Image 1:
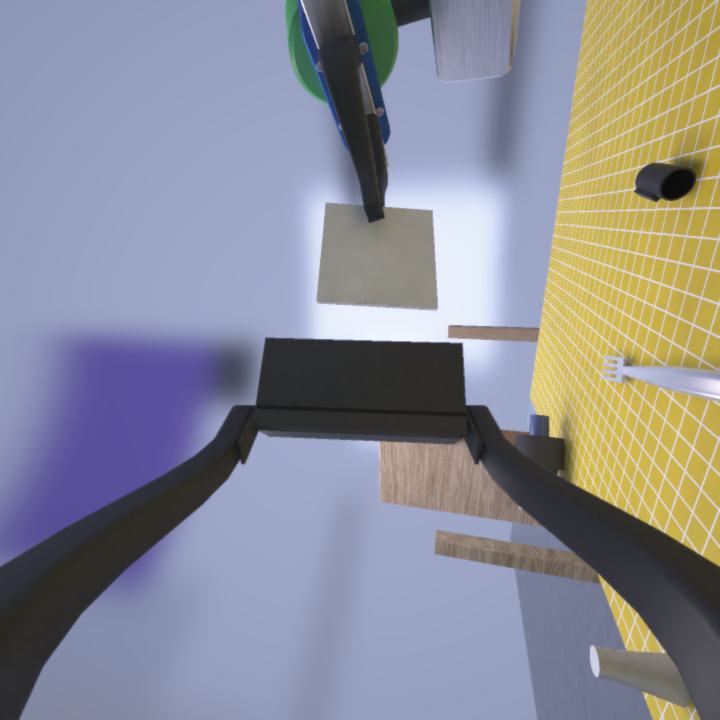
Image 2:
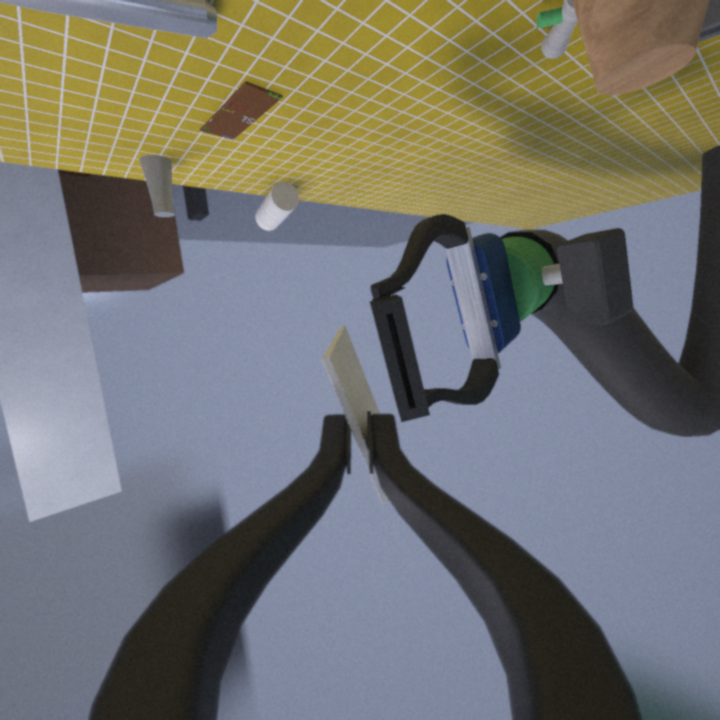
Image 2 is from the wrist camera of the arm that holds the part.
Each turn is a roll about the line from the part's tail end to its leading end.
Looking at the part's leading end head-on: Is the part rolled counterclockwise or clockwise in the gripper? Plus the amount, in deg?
clockwise, 20°

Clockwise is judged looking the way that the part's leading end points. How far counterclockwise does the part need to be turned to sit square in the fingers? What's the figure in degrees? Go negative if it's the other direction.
-20

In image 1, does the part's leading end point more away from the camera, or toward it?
toward

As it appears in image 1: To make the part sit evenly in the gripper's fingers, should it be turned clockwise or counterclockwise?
counterclockwise

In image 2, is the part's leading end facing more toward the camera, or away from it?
away
